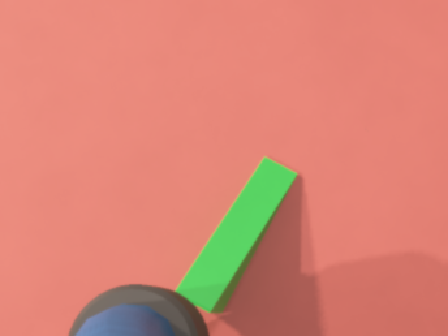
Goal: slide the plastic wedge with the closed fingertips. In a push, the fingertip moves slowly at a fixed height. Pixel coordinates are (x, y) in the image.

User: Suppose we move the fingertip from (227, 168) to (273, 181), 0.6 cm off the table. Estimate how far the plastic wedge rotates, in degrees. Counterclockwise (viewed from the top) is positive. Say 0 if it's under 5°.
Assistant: -20
